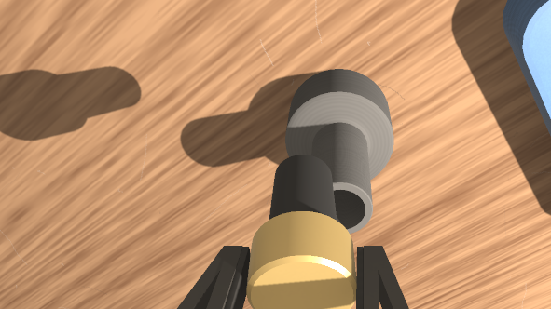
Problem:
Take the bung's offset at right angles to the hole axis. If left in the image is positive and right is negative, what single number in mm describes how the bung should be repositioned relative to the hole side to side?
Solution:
-12 mm
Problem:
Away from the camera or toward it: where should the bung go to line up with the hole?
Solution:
Away from it
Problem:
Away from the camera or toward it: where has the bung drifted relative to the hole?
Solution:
Toward it
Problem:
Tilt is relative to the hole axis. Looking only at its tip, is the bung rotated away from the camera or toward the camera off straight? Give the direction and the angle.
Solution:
Toward the camera, 3°
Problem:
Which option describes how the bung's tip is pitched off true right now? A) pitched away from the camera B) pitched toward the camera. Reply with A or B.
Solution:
B
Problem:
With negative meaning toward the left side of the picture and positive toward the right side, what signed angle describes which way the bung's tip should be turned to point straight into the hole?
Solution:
+3°
